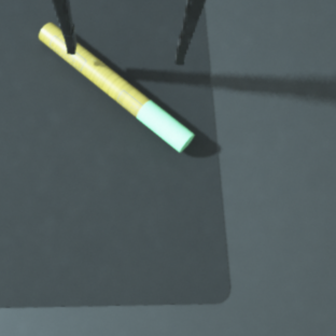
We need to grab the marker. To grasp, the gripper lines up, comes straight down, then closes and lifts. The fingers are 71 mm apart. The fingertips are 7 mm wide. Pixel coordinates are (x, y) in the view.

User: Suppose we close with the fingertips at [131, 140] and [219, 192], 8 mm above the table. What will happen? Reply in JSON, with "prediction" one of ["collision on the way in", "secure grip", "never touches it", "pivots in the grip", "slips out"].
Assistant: {"prediction": "never touches it"}
